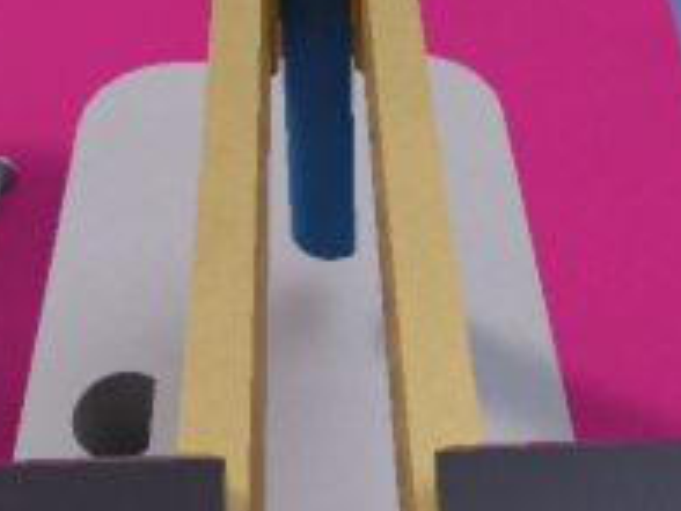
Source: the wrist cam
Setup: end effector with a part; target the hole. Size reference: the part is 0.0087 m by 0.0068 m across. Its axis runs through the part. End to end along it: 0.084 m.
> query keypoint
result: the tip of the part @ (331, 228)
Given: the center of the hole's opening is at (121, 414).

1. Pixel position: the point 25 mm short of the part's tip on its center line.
(325, 40)

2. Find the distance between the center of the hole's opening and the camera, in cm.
15.1 cm

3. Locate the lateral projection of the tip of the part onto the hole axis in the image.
(112, 345)

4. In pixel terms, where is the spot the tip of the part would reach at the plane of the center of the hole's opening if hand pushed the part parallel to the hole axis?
(333, 295)

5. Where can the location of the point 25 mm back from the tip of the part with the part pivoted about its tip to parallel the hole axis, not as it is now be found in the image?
(325, 40)

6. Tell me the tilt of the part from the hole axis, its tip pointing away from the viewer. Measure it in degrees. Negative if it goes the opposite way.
0

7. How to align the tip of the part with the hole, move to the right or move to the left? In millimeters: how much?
Left, 22.9 mm

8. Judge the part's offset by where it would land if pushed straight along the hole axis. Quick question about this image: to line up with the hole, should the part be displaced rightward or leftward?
It should be displaced leftward.

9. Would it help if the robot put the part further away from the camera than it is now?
No

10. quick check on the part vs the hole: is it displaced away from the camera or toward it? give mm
away from the camera, 11.4 mm
